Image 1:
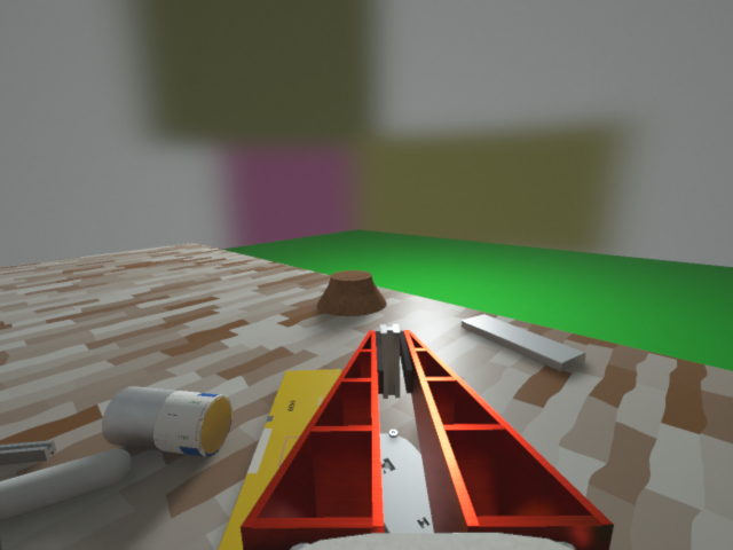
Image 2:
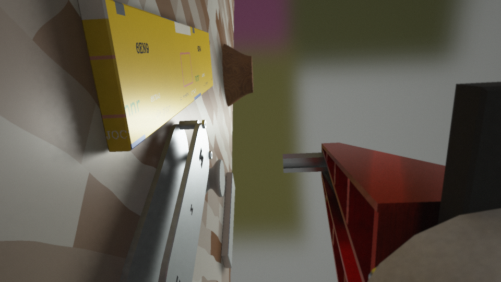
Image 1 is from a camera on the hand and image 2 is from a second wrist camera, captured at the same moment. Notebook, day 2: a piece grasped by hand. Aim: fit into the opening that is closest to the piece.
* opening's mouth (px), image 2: (201, 157)
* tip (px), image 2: (283, 163)
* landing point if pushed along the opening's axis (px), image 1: (391, 474)
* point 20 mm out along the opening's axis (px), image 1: (384, 430)
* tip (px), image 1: (391, 393)
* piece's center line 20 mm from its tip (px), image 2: (322, 161)
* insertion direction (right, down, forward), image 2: [-1.00, 0.04, 0.04]
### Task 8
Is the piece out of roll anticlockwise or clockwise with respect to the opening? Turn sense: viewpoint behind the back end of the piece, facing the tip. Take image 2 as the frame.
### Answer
clockwise
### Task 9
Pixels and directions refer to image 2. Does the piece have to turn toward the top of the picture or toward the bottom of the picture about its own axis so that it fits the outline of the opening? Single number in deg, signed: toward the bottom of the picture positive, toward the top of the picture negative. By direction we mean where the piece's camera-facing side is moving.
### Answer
26
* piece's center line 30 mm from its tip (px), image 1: (389, 332)
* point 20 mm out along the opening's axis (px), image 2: (238, 156)
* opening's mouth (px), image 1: (384, 466)
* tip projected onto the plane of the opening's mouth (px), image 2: (200, 166)
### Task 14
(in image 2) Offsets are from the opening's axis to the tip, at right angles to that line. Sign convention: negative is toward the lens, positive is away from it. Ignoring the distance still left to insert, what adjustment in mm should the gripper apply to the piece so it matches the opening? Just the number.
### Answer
4.0
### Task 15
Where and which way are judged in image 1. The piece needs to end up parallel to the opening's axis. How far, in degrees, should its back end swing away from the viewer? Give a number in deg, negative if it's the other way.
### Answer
4
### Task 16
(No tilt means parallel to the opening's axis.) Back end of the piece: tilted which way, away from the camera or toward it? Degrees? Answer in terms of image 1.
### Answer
Toward the camera, 4°
